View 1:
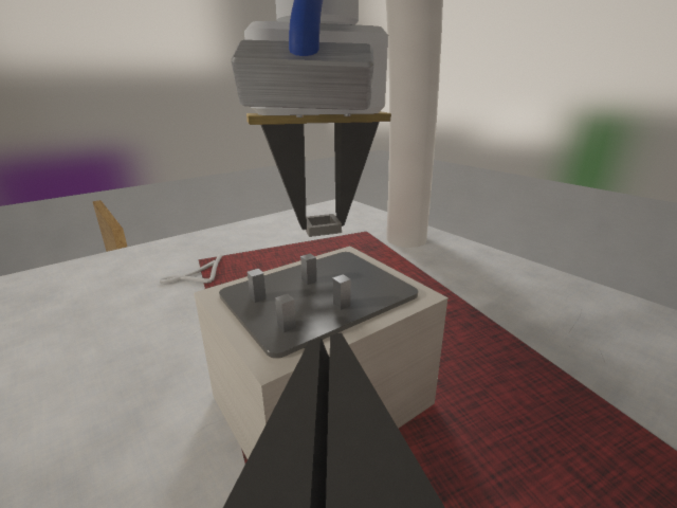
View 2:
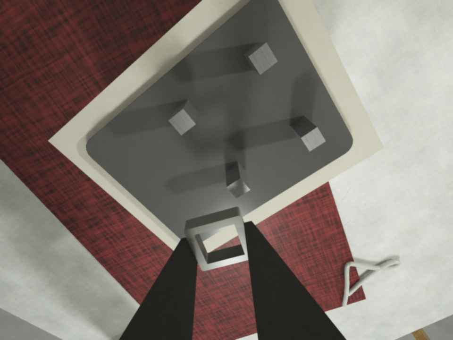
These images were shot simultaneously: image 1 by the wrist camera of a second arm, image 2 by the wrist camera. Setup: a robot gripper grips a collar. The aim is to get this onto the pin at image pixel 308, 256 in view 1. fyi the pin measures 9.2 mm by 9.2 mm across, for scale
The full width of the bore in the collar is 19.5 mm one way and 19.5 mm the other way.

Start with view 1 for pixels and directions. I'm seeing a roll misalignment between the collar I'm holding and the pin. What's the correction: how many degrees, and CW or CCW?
20° CCW

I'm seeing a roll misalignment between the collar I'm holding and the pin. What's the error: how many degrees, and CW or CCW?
20° CW

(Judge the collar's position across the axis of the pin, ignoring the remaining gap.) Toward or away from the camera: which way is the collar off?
Away from the camera

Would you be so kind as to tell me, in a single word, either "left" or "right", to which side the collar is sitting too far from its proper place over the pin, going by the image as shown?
right
